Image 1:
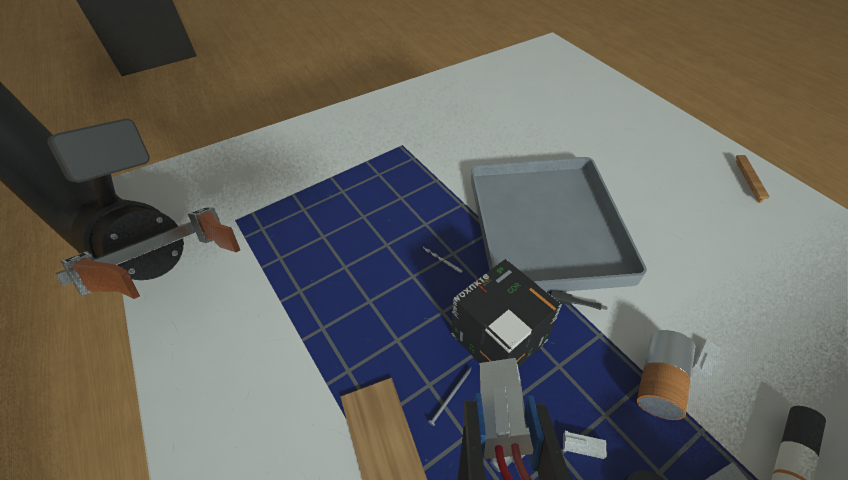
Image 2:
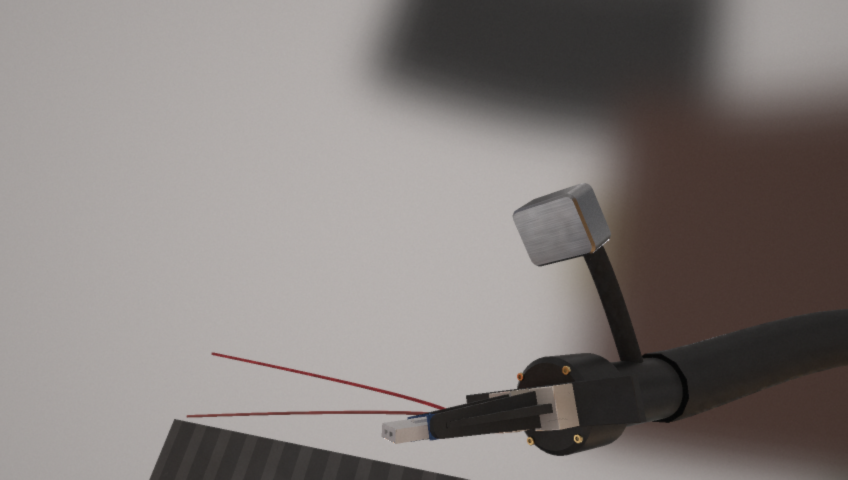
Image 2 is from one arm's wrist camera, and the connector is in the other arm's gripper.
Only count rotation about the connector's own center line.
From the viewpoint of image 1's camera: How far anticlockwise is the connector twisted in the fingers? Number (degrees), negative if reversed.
17

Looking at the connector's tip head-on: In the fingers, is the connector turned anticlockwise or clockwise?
clockwise

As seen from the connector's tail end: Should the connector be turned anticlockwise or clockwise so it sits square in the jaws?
clockwise
